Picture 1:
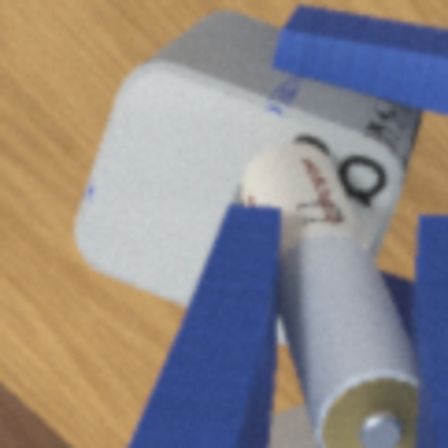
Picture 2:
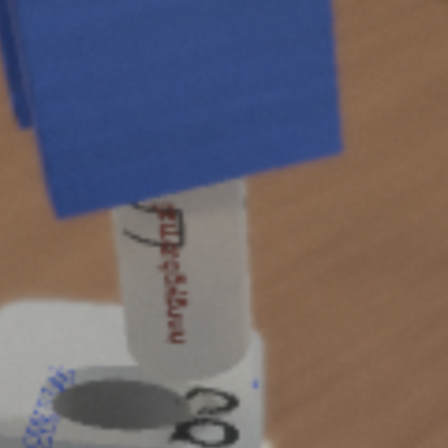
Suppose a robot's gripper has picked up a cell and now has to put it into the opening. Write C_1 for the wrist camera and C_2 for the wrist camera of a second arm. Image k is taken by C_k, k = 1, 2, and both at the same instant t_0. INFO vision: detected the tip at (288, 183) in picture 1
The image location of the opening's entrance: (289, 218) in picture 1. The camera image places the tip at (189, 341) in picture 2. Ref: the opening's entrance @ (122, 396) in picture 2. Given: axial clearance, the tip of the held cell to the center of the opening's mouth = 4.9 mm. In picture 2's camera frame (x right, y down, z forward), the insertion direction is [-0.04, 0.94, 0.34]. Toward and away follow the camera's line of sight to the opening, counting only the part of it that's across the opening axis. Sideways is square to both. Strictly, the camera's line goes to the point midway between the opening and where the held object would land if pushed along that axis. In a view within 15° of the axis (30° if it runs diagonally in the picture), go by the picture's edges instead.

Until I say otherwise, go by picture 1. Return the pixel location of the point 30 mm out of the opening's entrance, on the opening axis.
(241, 309)
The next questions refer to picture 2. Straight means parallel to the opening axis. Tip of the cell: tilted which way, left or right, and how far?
7° to the right
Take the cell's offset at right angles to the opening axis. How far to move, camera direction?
1.0 mm toward the camera.
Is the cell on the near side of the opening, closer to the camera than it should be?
No
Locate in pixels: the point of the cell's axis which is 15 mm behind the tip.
(178, 199)
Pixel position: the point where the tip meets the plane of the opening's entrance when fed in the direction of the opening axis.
(186, 395)
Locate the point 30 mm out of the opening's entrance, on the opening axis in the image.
(139, 43)
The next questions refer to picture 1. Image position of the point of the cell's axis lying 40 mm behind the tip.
(367, 398)
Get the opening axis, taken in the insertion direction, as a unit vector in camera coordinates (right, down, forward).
[0.13, -0.14, 0.98]
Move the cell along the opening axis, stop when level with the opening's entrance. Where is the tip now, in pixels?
(295, 171)
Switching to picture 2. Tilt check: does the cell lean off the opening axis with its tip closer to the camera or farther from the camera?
Farther
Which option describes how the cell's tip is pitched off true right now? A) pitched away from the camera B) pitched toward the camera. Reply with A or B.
A
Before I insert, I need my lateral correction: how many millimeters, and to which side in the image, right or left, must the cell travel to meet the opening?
5.4 mm, left
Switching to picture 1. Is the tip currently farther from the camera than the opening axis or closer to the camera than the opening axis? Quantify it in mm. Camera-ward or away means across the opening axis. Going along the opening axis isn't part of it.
Closer, 5.1 mm
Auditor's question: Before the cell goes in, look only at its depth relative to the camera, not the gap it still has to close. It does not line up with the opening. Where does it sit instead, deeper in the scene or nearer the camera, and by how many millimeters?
Nearer the camera, 5.1 mm
